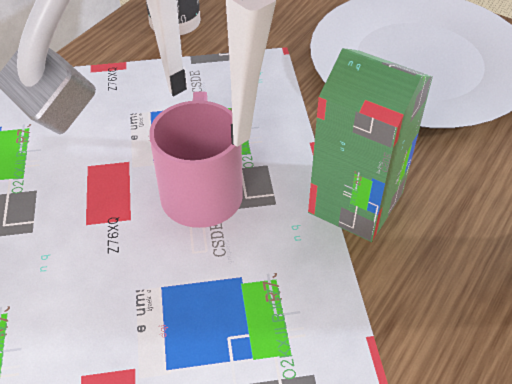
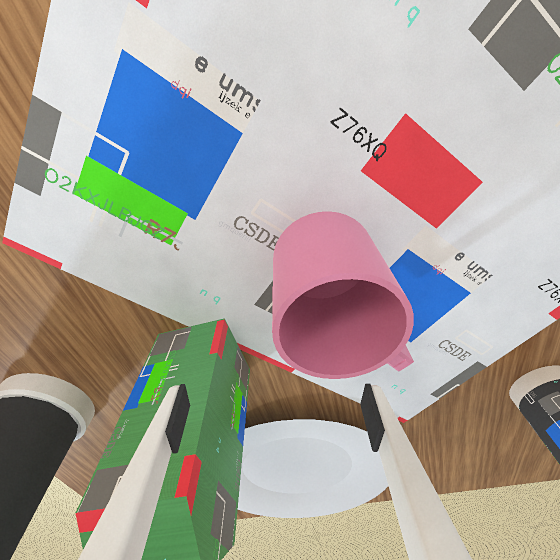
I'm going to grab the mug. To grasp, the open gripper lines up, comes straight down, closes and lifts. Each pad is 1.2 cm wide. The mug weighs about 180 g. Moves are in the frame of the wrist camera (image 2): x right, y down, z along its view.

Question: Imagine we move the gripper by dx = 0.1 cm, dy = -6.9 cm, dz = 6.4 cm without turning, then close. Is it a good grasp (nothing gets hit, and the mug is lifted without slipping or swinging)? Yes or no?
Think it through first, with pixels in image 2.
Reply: Open fingertips: [222, 234] and [334, 234]
Their height above the table: 3.3 cm
Way in: a finger hits the mug at [351, 272].
Answer: No

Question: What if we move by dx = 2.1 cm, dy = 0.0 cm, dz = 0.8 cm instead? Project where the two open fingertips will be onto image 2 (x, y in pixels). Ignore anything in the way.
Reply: [246, 386] and [408, 385]

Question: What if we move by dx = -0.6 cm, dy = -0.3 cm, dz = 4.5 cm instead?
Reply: [202, 356] and [327, 356]

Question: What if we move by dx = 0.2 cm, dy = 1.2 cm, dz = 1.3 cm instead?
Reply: [202, 412] and [359, 412]

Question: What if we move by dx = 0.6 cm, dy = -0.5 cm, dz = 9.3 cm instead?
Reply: [238, 336] and [334, 336]
